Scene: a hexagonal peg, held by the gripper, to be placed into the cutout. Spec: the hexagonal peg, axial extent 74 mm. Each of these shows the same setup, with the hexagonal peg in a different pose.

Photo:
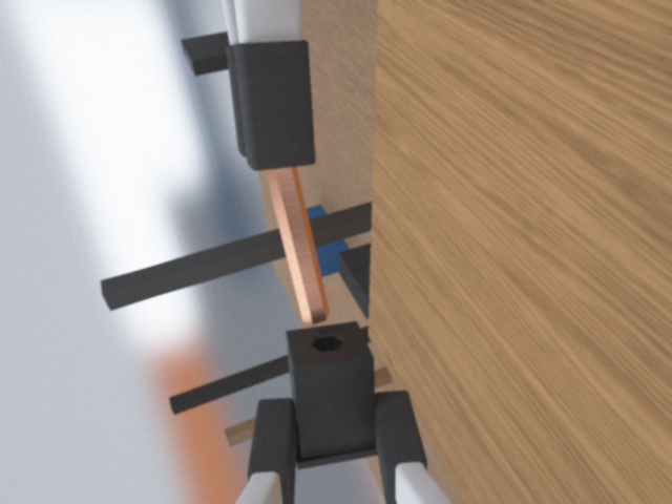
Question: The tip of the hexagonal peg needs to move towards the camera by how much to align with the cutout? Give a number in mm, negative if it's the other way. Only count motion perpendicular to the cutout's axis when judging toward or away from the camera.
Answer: 7
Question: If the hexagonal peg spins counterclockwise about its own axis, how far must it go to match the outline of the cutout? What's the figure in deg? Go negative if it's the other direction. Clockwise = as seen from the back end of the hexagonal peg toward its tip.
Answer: -6
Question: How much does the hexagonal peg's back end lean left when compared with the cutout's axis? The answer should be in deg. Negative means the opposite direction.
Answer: 8
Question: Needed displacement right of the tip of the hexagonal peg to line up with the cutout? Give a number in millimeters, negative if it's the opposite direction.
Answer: 3
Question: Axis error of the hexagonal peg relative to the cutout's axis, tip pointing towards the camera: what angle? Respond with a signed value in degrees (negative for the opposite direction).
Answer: -3
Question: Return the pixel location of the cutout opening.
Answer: [327, 342]

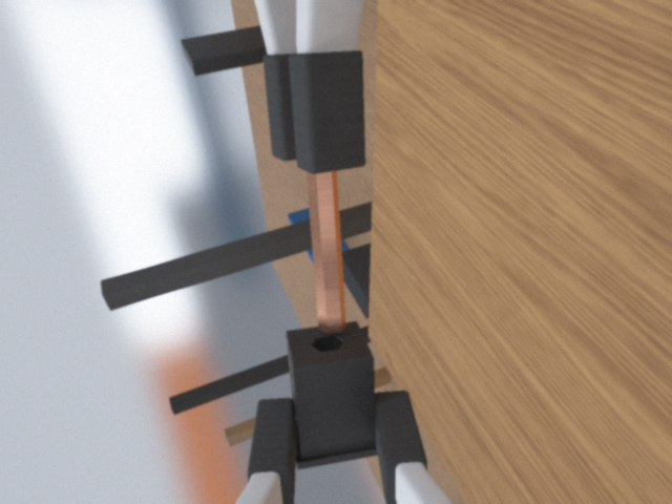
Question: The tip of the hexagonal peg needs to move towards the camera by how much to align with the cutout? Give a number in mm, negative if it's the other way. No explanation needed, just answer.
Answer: 6
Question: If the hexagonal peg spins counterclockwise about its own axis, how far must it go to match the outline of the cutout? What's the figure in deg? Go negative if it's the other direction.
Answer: -1
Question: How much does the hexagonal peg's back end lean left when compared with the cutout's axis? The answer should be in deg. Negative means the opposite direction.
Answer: 1
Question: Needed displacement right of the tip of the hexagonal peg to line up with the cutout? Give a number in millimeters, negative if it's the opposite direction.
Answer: -2
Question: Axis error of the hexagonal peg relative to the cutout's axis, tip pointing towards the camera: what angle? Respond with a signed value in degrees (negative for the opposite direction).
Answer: 5
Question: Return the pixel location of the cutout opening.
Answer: [327, 342]

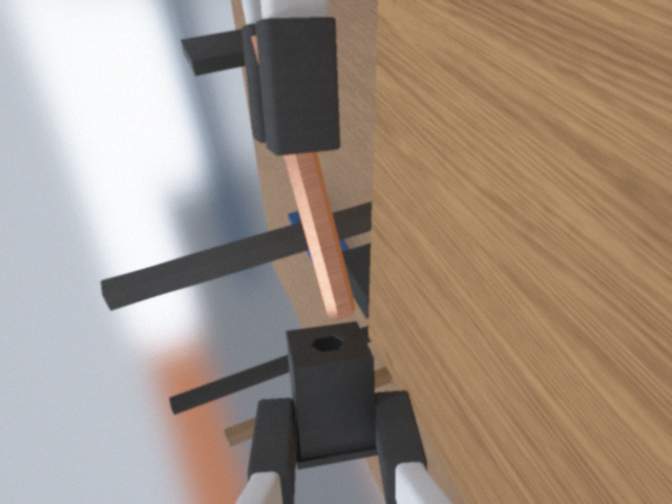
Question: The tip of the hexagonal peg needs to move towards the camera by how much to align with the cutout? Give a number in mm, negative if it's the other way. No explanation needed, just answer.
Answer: 1
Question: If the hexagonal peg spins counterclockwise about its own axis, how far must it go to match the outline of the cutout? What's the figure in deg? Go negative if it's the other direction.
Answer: -8
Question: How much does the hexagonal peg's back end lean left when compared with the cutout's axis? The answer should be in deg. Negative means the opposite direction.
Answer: 10
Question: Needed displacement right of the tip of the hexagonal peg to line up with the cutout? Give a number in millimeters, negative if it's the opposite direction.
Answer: -5
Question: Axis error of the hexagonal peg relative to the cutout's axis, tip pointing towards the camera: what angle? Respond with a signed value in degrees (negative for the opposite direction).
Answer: -2
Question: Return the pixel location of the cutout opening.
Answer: [327, 342]
